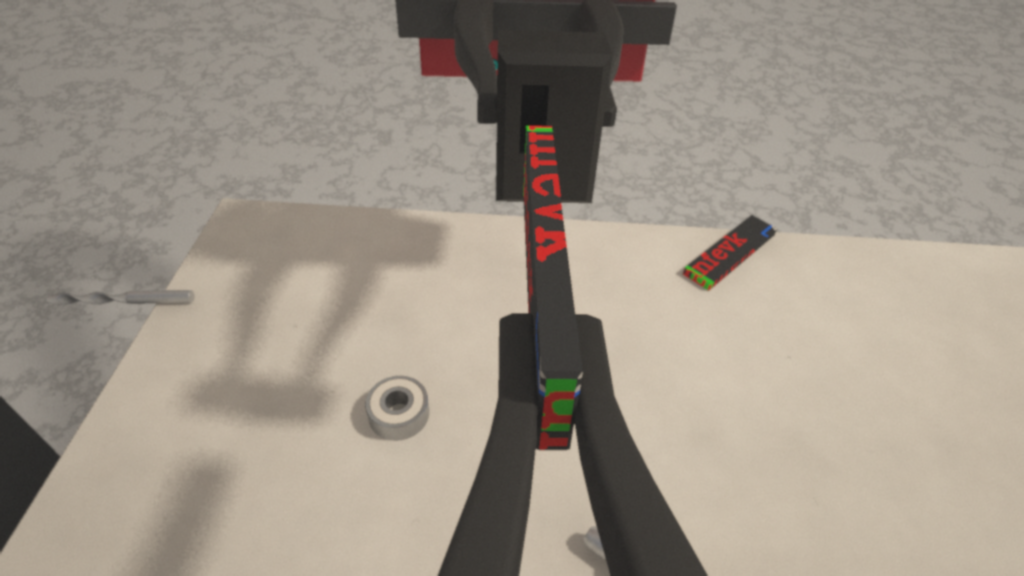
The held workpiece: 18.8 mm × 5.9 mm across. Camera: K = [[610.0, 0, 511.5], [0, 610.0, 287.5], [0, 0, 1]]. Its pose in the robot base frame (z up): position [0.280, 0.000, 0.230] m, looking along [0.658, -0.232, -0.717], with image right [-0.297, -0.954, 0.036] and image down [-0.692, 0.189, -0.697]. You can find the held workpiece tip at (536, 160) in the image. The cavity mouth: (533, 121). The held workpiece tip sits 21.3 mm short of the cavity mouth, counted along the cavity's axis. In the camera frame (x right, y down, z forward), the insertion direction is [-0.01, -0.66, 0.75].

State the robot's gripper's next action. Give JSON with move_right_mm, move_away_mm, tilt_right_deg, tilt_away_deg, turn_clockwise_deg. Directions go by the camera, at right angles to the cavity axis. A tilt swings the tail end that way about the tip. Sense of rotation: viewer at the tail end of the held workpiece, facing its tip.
{"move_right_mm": 0.0, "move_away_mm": 0.0, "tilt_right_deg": 0, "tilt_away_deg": 0, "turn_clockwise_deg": 0}

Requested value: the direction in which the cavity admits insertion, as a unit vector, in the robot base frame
[0.95, -0.29, -0.08]

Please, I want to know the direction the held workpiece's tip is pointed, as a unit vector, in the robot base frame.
[0.95, -0.29, -0.08]

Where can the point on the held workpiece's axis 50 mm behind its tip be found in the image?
(547, 297)

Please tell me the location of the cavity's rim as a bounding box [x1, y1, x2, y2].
[519, 84, 549, 154]

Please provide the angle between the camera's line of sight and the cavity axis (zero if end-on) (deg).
25.9°

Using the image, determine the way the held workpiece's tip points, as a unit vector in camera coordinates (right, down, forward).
[-0.01, -0.66, 0.75]

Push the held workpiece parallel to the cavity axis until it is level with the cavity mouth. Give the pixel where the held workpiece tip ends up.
(533, 121)

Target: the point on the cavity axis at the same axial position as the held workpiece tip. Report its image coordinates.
(536, 160)
